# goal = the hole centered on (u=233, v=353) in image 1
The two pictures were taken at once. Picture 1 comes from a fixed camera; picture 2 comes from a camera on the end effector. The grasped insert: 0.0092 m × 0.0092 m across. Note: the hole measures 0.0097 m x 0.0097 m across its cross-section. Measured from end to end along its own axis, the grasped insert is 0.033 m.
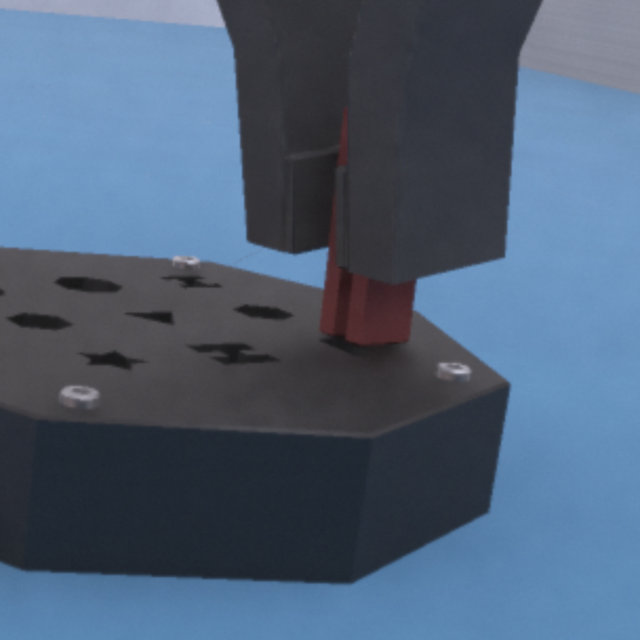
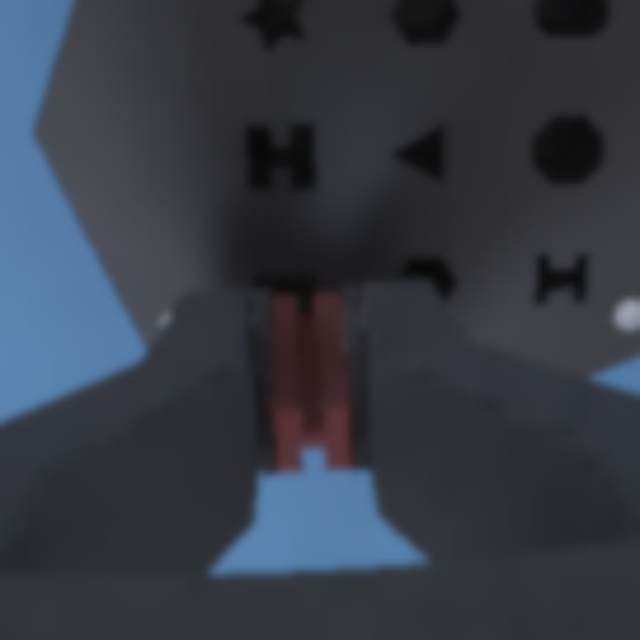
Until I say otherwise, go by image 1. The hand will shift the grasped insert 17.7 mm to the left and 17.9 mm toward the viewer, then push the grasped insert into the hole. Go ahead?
Yes. It's already straight, so go ahead.
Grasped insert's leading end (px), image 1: x=363, y=338
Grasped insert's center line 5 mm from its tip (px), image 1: x=367, y=304
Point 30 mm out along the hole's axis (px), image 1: x=261, y=134
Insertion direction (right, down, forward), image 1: [-0.10, 0.96, 0.26]
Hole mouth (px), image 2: x=281, y=157
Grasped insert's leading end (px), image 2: x=306, y=322
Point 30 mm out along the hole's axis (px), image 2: x=270, y=235
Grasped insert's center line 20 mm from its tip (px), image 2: x=310, y=389
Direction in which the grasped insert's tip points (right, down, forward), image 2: [0.02, -0.27, 0.96]
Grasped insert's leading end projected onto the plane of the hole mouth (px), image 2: x=306, y=322
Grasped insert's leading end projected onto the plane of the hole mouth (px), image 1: x=363, y=340

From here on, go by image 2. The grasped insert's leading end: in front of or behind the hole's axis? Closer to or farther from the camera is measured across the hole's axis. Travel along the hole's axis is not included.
Behind

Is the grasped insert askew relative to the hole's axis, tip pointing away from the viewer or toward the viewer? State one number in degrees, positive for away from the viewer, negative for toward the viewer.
0

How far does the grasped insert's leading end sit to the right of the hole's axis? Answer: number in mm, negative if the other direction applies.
+5.4

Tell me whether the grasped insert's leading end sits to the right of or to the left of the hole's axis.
Right
